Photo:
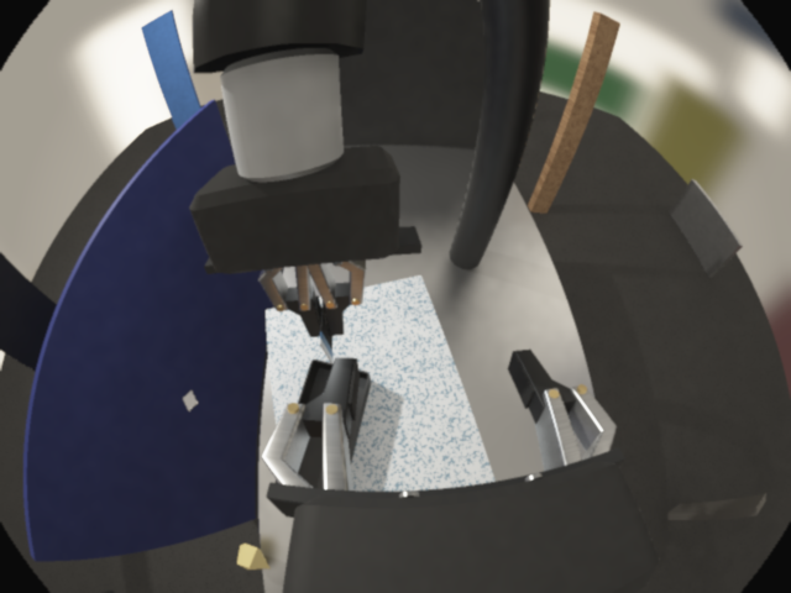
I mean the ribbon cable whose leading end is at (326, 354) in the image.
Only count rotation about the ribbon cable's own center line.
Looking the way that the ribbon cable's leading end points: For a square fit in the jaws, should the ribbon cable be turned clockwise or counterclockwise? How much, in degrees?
counterclockwise, 9°

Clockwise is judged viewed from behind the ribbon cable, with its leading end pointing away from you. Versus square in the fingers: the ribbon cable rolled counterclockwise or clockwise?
clockwise
